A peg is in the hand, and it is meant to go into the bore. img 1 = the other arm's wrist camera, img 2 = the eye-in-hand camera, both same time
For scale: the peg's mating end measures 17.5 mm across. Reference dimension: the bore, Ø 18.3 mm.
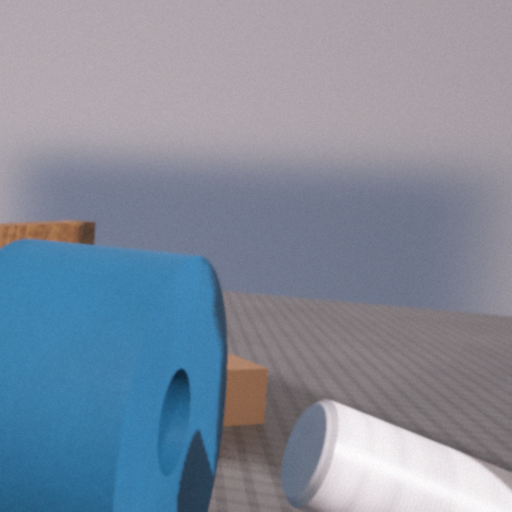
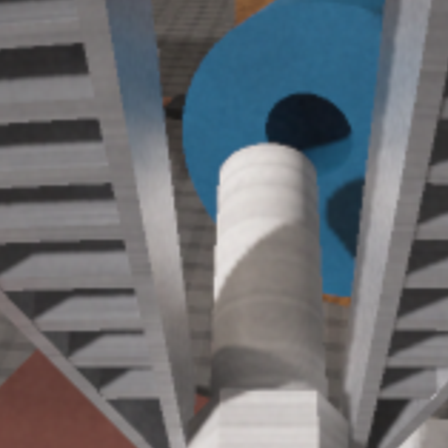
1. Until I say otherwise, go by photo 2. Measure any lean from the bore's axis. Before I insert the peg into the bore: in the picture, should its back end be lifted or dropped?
Lifted
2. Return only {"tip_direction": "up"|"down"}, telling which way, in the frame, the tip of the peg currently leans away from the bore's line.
{"tip_direction": "up"}
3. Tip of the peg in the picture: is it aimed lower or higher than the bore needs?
higher
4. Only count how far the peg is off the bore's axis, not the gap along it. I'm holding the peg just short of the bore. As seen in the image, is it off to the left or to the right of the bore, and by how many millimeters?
To the left, 0.8 mm
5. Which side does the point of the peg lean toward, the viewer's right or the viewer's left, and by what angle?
The viewer's left, 19.5°
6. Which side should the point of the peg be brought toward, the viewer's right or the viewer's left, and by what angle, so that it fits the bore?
The viewer's right, 19.5°
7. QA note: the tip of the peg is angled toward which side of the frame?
Left
